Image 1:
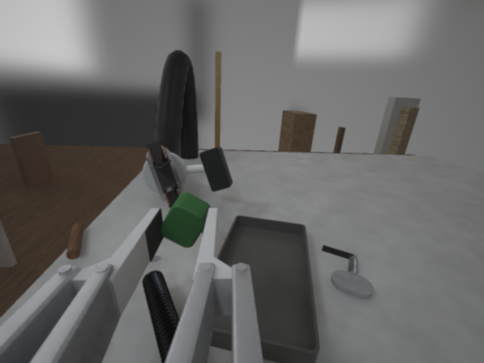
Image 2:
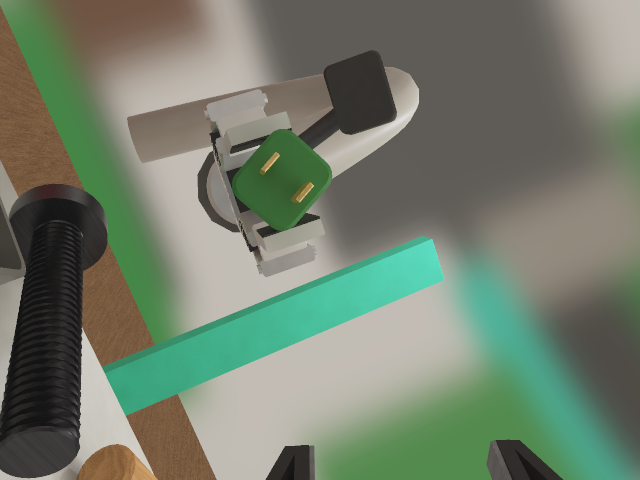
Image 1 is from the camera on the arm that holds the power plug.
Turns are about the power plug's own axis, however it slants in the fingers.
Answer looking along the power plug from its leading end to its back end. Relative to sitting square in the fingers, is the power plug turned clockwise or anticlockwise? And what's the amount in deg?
Anticlockwise, 31°
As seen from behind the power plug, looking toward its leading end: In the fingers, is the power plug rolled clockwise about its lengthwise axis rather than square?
Yes
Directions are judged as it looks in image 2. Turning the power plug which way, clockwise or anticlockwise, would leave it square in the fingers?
Clockwise
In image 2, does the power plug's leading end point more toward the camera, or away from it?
Toward
